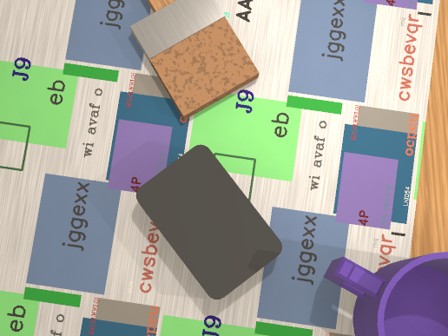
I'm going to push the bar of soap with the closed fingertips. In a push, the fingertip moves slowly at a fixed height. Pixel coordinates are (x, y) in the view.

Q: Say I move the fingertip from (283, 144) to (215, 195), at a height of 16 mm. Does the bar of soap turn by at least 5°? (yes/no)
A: yes
